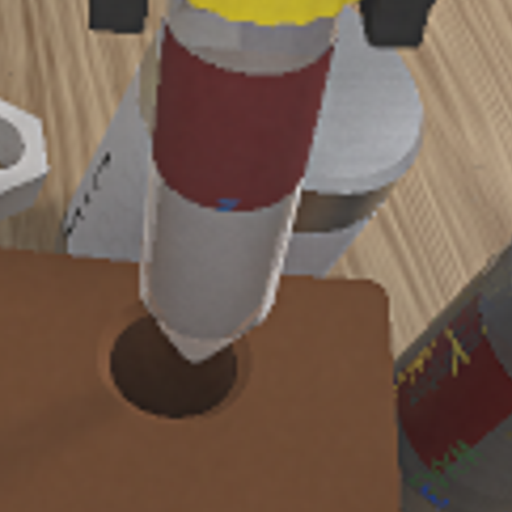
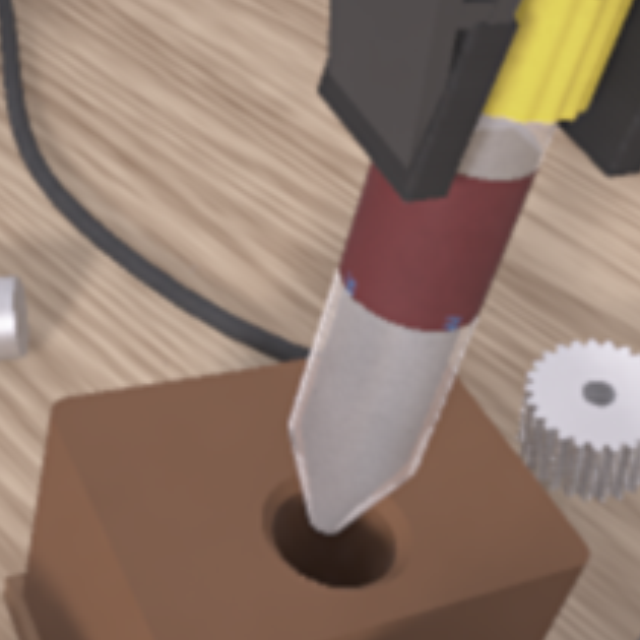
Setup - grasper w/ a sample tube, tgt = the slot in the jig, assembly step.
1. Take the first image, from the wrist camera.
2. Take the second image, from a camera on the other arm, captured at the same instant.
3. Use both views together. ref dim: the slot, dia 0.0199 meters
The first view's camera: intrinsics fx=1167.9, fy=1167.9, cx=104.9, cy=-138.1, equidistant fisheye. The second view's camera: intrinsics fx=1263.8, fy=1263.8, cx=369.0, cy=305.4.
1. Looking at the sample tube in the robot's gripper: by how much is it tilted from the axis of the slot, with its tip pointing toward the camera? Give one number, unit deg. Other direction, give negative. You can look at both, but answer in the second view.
0

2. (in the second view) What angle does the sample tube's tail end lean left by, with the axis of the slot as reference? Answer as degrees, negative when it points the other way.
0

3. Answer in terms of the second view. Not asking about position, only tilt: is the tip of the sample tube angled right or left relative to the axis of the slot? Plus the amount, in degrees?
0°

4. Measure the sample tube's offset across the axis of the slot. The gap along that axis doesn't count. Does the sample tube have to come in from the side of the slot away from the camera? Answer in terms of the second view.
No

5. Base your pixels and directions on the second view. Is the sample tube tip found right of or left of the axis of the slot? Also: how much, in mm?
left, 2.1 mm

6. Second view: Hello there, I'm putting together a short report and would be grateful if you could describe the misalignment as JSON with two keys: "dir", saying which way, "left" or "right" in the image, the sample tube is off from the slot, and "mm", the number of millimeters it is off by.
{"dir": "left", "mm": 2.1}
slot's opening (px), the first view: (174, 357)
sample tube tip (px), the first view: (195, 348)
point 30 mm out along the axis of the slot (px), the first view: (192, 241)
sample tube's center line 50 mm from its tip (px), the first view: (233, 129)
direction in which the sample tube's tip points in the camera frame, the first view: [-0.04, 0.83, 0.56]
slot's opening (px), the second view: (337, 528)
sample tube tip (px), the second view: (326, 520)
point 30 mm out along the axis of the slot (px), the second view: (390, 385)
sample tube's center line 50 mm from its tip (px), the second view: (420, 258)
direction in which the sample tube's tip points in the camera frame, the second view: [-0.26, 0.77, 0.59]
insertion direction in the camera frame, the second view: [-0.26, 0.77, 0.59]
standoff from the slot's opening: 2.9 mm
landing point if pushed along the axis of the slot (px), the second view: (321, 533)
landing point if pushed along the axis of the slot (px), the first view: (193, 357)
